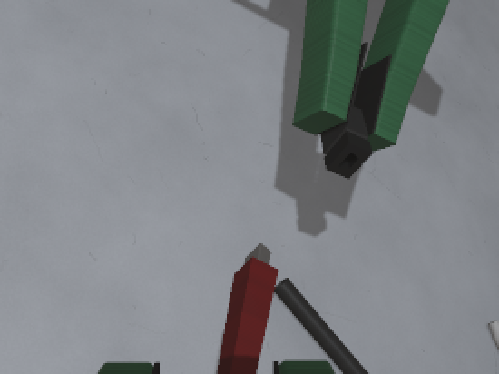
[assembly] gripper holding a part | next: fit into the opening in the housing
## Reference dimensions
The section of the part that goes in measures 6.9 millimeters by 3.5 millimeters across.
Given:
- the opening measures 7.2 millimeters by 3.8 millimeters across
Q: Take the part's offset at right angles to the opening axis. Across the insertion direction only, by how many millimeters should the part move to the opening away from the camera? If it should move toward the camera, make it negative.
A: +26.4 mm

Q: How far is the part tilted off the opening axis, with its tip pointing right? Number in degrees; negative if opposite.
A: 10

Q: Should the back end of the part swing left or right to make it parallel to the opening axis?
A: Right

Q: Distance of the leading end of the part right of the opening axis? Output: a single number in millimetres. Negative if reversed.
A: -25.6
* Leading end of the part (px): [259, 253]
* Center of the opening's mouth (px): [349, 161]
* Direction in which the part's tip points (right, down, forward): [0.16, -0.73, 0.67]
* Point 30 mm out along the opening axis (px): [364, 234]
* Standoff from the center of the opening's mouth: 53.7 mm
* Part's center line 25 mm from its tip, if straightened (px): [263, 358]
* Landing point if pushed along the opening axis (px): [253, 105]
